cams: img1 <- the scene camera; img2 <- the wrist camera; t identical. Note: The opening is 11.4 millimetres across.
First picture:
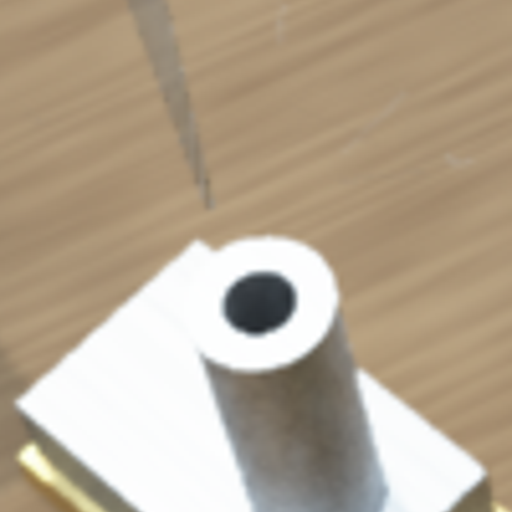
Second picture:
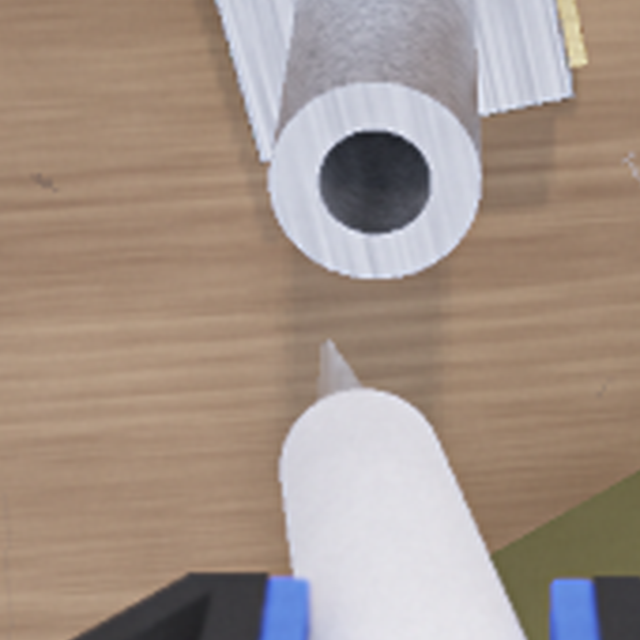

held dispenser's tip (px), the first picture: [210, 207]
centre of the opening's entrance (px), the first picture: [259, 303]
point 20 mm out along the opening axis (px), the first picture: [235, 225]
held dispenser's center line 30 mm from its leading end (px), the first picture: [156, 31]
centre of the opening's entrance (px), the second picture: [375, 182]
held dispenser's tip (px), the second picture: [327, 348]
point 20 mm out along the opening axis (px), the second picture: [369, 266]
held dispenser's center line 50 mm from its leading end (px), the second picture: [360, 466]
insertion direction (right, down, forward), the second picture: [0.01, -0.50, 0.87]
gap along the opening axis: 31.2 mm
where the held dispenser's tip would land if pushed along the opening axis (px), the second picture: [340, 209]
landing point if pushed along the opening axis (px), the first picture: [248, 330]
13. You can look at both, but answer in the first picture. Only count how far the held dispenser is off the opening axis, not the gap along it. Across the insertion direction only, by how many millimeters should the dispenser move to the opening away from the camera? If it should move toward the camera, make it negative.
+3.8 mm
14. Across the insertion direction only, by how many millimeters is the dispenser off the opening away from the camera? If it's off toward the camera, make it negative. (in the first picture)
-3.8 mm
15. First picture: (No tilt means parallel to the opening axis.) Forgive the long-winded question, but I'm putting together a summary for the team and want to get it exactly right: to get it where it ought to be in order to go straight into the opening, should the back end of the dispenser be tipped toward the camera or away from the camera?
Toward
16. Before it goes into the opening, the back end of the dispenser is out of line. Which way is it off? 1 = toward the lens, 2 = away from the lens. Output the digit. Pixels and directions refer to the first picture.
2
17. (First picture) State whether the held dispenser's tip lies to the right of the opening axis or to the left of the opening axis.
left
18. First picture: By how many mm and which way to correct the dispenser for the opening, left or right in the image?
2.5 mm right
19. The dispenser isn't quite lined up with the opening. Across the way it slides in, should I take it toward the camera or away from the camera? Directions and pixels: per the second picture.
toward
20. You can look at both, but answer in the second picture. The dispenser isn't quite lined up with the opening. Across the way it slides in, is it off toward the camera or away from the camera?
away
